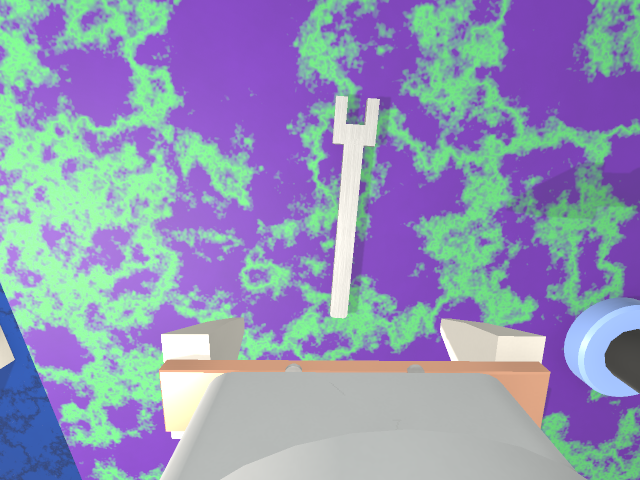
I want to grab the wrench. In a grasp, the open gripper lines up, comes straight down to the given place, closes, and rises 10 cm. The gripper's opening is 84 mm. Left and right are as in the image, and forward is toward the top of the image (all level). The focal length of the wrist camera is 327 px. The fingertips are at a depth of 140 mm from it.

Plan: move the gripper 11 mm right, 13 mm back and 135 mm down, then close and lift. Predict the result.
The fingers miss it, and close on air.
